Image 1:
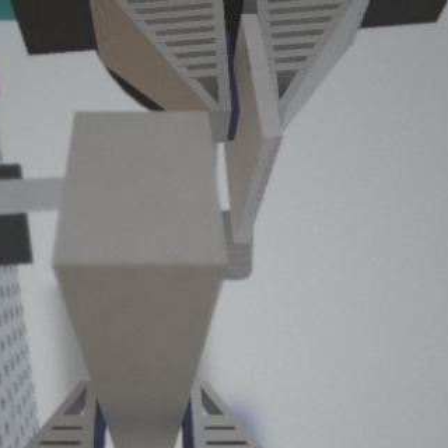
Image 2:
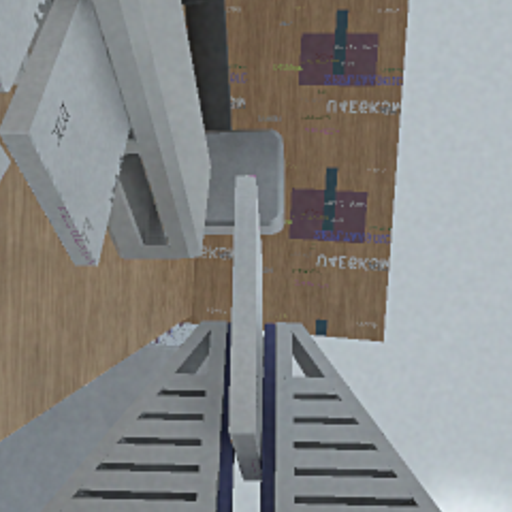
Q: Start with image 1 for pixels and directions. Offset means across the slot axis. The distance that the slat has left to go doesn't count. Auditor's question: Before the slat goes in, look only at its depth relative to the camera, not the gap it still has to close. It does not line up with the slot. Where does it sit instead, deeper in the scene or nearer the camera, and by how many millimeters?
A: Deeper in the scene, 5.1 mm
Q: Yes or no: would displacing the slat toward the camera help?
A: Yes
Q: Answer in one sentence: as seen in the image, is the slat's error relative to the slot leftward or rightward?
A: Its error is rightward.
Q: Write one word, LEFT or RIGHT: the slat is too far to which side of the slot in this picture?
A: RIGHT
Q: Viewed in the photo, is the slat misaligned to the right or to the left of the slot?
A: Right
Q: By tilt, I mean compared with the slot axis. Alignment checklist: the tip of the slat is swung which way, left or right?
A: left
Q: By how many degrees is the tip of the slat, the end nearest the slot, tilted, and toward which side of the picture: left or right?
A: 2° to the left
